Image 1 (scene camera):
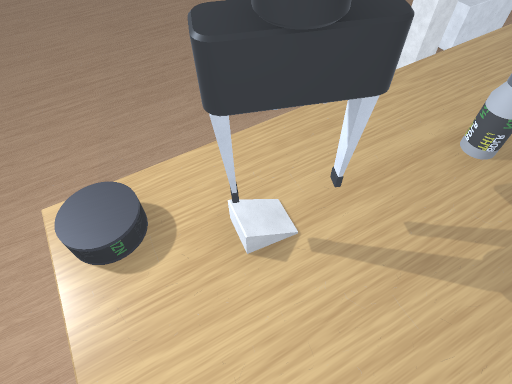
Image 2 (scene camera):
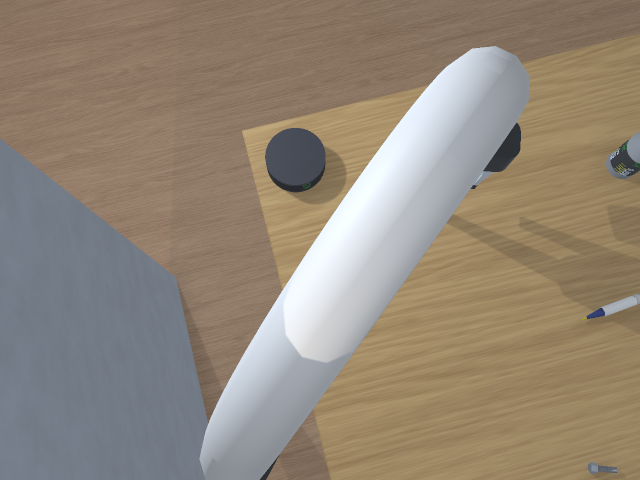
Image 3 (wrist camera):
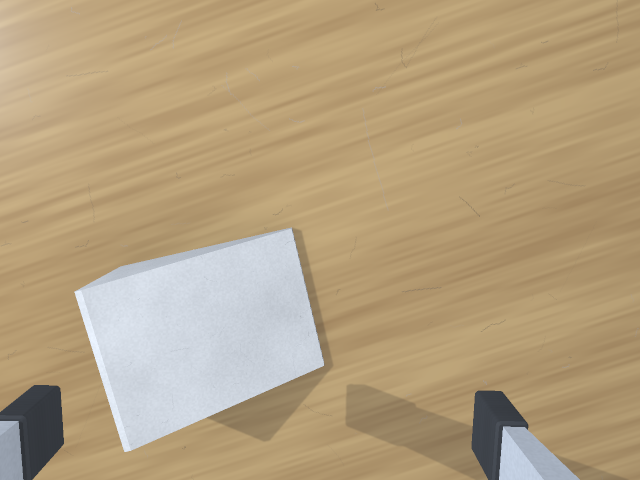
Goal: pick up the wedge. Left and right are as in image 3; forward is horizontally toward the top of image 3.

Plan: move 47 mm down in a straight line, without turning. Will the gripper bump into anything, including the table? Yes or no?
Yes
